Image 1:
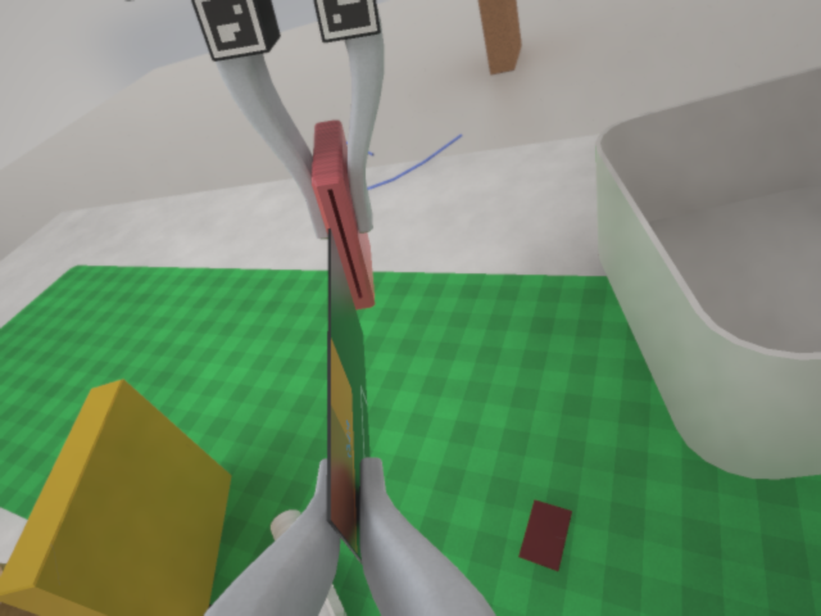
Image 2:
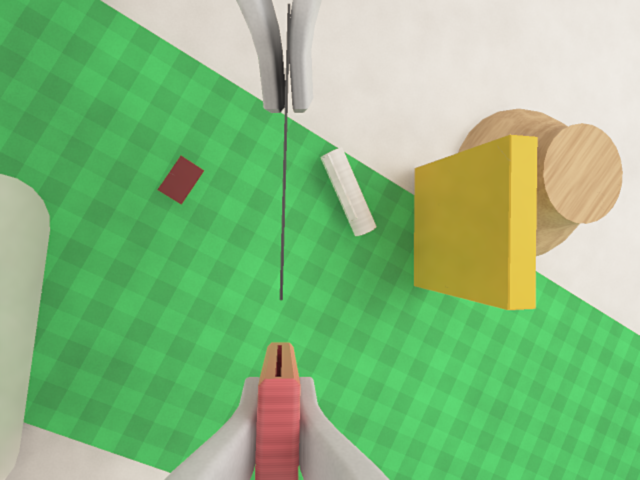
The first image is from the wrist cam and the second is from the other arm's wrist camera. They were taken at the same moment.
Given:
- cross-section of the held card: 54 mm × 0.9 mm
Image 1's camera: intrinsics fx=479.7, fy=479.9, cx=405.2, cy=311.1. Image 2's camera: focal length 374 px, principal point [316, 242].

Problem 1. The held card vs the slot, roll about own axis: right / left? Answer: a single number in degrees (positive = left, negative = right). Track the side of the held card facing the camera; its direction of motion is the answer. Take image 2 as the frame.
0

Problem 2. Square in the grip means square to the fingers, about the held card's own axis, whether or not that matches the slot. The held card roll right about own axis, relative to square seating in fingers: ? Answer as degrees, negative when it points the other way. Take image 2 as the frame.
12

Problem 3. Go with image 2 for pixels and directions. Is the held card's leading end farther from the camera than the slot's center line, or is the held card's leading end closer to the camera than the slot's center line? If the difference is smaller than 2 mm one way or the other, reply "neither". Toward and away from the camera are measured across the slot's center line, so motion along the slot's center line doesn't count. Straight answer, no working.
neither

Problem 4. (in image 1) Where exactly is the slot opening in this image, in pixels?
[347, 250]

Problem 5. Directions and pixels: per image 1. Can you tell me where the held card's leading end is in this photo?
[347, 287]

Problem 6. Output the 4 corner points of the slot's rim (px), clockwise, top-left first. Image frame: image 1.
[327, 191], [332, 190], [362, 296], [358, 297]

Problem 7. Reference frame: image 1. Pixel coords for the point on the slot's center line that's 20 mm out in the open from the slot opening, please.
[348, 288]

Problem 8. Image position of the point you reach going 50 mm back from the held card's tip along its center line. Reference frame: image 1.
[352, 416]

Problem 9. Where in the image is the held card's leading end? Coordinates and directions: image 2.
[281, 298]

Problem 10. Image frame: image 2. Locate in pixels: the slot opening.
[279, 357]

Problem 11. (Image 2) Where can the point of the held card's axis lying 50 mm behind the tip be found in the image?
[285, 154]

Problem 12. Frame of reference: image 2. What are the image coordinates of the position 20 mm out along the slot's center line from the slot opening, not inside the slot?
[280, 296]

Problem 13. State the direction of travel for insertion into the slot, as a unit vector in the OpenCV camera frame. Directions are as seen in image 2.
[-0.02, 0.99, -0.12]

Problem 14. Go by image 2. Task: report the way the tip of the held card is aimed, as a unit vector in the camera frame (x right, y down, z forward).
[-0.02, 0.99, -0.12]

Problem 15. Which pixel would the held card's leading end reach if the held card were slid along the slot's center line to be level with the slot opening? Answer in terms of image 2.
[279, 357]

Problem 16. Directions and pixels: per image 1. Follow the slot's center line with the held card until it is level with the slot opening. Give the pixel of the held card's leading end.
[346, 249]
